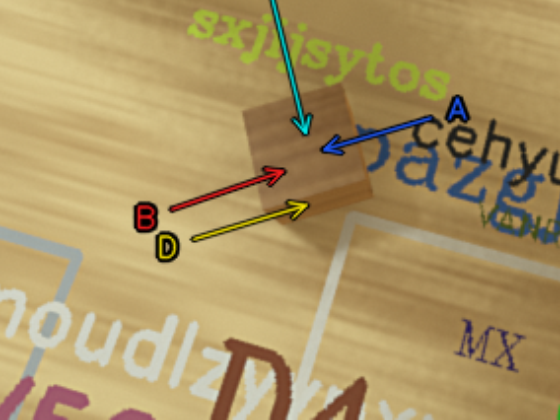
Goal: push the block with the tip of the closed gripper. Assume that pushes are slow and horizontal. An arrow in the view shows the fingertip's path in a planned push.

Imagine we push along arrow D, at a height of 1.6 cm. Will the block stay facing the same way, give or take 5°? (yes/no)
no
